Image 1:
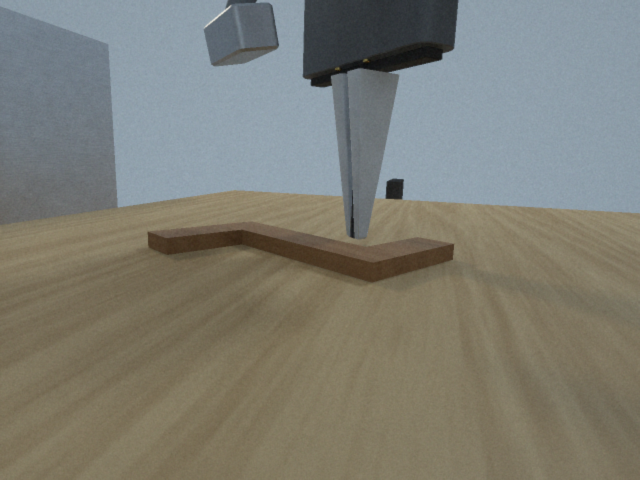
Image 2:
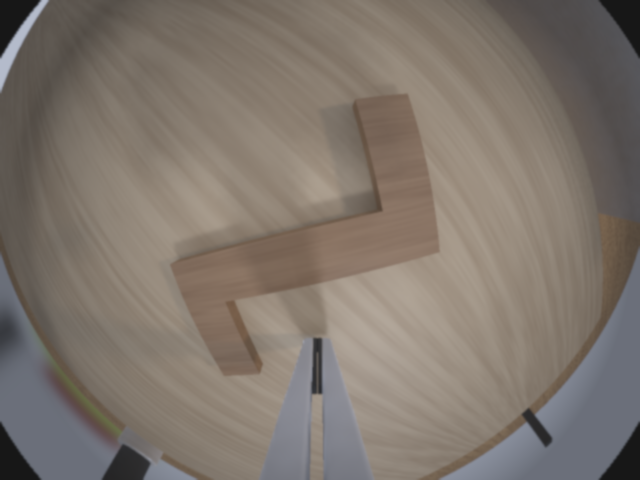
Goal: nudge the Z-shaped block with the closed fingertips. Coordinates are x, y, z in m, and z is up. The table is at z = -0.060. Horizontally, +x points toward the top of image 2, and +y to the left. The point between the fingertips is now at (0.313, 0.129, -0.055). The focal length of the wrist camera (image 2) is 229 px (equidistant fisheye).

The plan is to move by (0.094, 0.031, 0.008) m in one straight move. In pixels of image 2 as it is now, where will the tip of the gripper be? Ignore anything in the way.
(248, 175)

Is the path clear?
No.
